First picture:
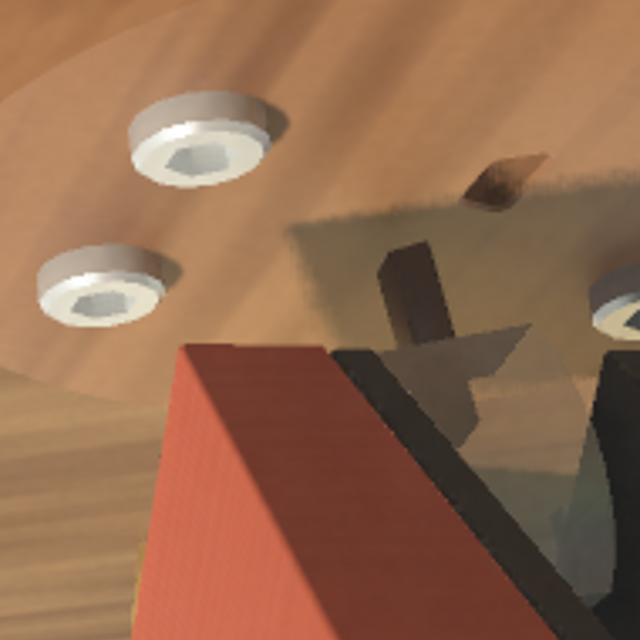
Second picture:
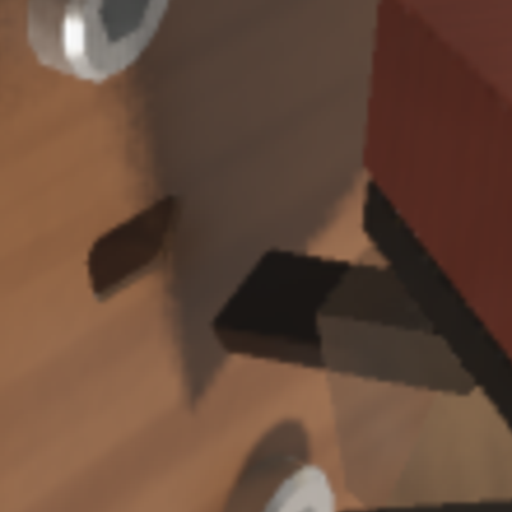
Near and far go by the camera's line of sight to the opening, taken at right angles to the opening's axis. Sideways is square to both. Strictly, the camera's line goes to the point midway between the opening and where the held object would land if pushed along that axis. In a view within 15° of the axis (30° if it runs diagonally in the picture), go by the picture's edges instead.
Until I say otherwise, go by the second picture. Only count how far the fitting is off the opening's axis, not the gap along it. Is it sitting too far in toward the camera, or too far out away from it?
Too far out away from it

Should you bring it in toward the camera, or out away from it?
In toward the camera

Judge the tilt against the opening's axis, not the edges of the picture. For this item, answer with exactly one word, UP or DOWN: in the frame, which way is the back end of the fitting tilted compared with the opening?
UP

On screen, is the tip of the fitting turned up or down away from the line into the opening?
down

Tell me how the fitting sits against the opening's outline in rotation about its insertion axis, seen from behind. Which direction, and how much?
Counterclockwise, 13.1 degrees

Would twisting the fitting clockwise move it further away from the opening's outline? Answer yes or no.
No
